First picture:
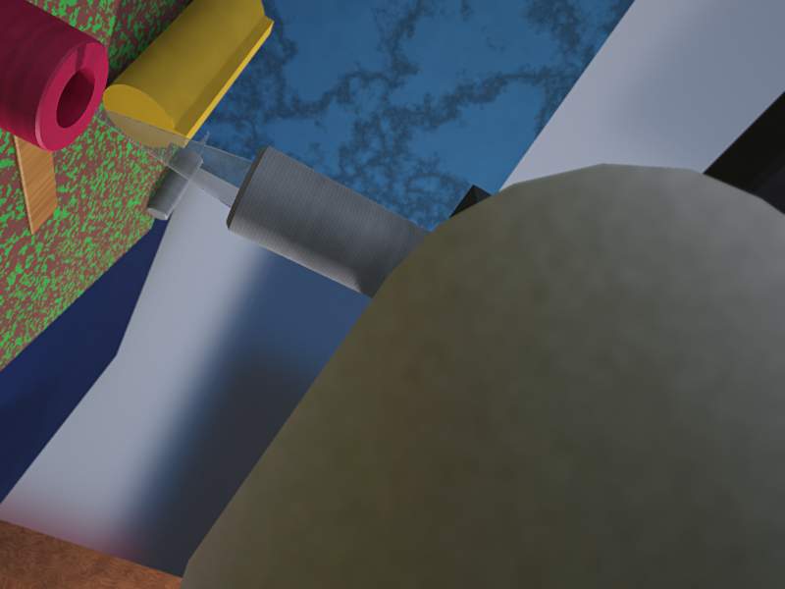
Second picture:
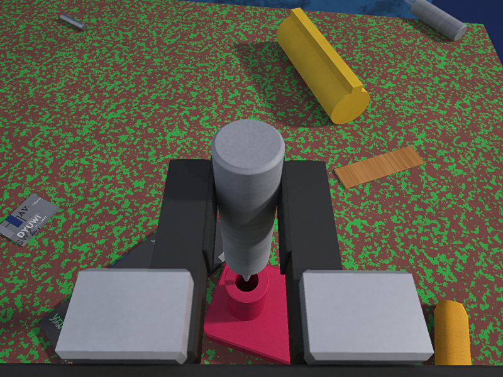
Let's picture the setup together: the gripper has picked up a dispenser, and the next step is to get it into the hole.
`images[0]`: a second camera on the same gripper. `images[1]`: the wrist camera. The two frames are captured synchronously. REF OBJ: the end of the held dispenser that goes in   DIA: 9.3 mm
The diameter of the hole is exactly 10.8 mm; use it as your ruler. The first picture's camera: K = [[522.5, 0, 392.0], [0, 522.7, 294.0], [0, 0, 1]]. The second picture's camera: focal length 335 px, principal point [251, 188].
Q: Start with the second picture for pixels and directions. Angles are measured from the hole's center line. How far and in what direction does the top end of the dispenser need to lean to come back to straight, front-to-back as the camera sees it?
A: 2° toward the camera
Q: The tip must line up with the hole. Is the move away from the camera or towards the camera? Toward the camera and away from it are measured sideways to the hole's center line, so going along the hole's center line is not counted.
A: away
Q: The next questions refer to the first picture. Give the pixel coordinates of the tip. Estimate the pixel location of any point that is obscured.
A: [96, 111]
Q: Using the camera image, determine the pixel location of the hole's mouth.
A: [76, 98]
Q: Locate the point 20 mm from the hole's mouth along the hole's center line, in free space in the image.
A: [193, 159]
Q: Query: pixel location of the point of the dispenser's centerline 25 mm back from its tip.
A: [240, 184]
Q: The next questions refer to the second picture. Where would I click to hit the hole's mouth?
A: [246, 279]
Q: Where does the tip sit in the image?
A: [246, 279]
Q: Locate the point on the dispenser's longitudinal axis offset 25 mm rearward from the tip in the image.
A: [246, 255]
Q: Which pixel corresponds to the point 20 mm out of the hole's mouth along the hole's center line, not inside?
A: [246, 264]
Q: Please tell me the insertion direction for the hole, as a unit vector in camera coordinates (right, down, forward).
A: [-0.02, 0.54, 0.84]
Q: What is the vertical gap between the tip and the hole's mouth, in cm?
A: 0.38
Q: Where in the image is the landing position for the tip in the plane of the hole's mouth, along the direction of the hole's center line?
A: [246, 281]
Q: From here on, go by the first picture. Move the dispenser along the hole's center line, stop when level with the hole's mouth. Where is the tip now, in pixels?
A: [73, 99]
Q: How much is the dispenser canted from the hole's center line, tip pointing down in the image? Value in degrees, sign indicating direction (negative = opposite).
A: 1
